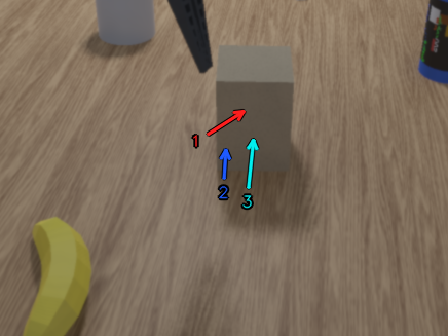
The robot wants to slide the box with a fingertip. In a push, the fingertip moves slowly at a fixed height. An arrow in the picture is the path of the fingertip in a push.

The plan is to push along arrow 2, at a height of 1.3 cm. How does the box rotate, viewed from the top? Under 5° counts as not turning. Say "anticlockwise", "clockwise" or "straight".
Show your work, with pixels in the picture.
The push goes from (224, 178) to (225, 150).
In the picture, it goes mostly up.
The center of mass is at (253, 107). Projected to the push's height, it's at (253, 137).
The push's line passes left of the center of mass.
Pushing up, left of the center of mass, turns it clockwise.
Answer: clockwise
